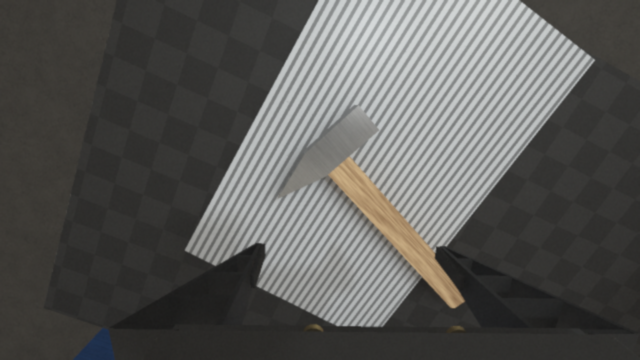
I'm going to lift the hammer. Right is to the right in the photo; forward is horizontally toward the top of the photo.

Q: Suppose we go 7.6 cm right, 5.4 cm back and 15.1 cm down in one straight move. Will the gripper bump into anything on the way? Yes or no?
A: No
